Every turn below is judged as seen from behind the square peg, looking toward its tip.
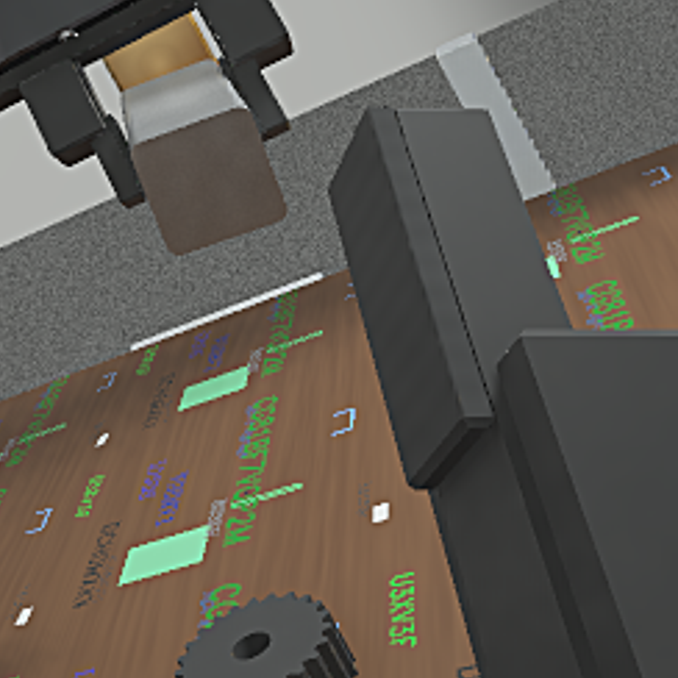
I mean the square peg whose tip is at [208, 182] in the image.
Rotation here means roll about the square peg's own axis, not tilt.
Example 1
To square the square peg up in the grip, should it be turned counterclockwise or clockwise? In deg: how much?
7° clockwise
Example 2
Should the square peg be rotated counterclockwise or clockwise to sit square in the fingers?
Clockwise
